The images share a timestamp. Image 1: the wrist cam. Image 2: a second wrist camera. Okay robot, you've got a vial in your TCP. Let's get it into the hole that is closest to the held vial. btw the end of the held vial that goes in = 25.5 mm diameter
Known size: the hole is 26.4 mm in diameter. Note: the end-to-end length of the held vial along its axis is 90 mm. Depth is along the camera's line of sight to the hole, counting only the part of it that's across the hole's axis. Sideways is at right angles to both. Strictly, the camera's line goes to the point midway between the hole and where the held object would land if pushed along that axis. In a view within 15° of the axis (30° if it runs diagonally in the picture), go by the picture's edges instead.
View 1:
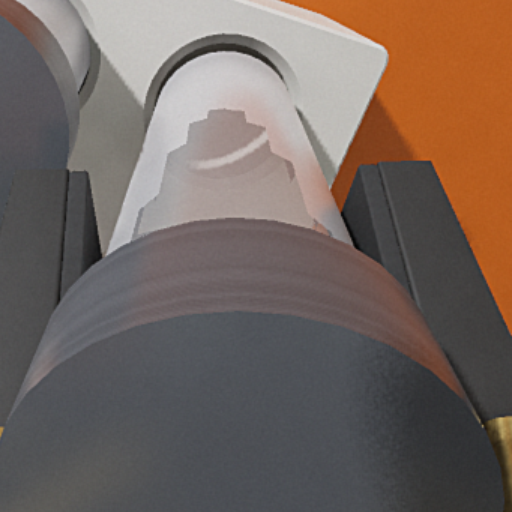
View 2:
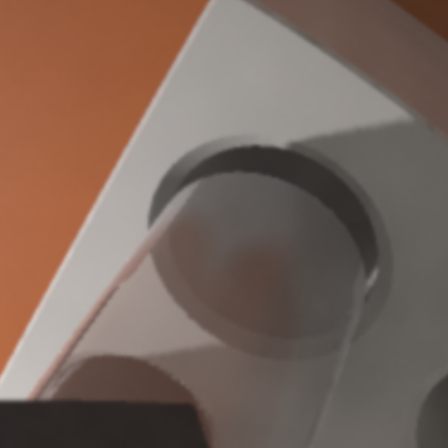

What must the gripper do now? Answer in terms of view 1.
Swing the vial's back end 5° to the right, pivoting on its tip. Then push it straight in.
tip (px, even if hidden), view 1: (223, 121)
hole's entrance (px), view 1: (223, 116)
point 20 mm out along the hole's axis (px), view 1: (235, 149)
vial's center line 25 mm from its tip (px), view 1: (224, 166)
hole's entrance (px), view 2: (267, 253)
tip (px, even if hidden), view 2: (260, 266)
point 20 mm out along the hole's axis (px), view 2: (220, 334)
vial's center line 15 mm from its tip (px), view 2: (222, 337)
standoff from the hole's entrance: 3.1 mm
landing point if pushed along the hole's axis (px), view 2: (266, 254)
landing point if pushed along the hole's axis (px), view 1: (221, 116)
